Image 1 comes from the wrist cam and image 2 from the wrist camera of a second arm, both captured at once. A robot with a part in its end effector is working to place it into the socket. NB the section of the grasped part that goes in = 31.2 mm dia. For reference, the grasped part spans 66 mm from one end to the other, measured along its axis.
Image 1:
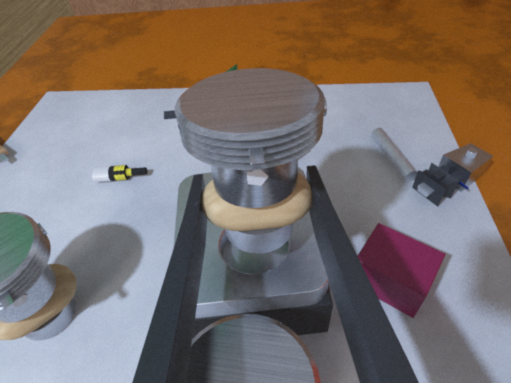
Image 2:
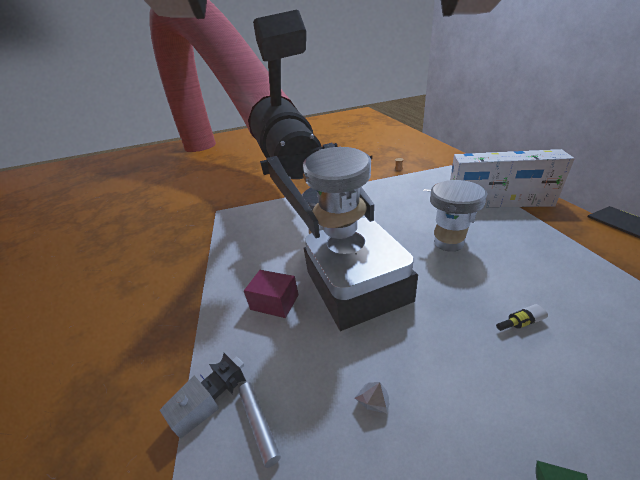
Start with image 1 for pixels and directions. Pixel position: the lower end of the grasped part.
[259, 228]
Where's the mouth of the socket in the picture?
[254, 242]
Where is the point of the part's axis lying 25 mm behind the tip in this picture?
[256, 187]
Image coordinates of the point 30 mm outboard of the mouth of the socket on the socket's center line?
[249, 202]
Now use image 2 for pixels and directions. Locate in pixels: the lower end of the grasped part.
[340, 227]
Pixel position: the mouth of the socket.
[345, 241]
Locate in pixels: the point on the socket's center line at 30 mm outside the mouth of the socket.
[343, 213]
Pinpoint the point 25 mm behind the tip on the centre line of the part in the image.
[339, 205]
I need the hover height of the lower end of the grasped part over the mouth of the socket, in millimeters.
14.6 mm
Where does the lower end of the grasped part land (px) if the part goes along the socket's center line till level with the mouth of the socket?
[341, 241]
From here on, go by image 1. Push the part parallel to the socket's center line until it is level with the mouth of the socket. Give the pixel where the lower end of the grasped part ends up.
[261, 246]
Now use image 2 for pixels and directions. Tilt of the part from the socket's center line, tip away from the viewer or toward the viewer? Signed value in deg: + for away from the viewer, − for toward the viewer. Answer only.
+6
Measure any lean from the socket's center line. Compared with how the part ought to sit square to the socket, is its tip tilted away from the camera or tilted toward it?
Away from the camera
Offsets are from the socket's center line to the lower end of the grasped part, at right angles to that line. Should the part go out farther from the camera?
No
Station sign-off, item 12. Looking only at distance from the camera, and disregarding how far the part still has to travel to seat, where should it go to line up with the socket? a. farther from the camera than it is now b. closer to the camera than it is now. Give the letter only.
b
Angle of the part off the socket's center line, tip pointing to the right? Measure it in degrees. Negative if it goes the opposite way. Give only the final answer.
-1
